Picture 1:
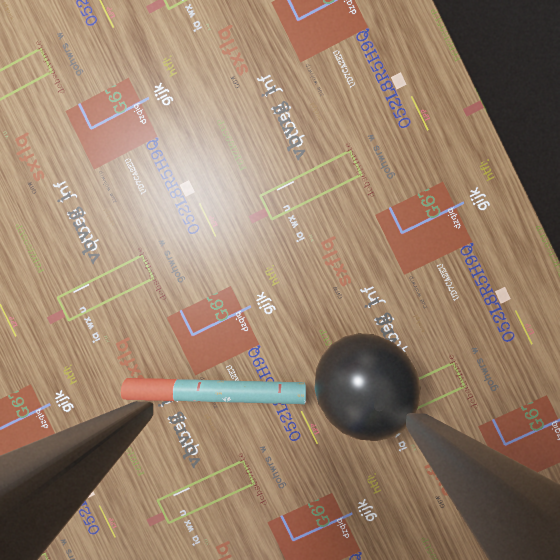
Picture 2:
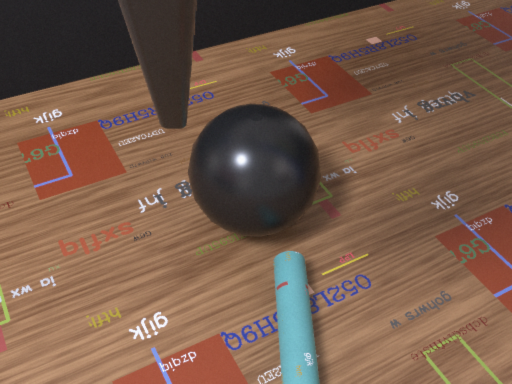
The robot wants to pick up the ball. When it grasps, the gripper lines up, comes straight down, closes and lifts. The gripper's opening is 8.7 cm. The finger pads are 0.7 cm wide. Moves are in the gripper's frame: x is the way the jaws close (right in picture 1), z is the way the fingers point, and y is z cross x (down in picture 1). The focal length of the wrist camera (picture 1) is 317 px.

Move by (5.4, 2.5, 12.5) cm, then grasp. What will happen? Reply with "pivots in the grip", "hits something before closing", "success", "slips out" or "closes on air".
success
